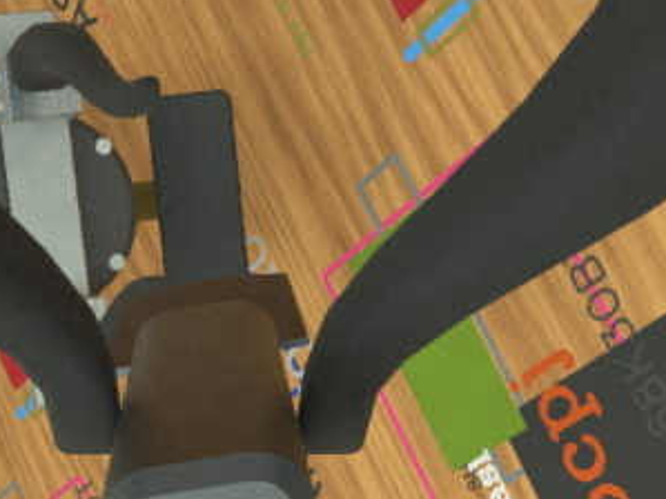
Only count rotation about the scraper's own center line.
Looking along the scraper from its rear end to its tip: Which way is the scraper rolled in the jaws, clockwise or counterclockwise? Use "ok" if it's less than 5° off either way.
Counterclockwise
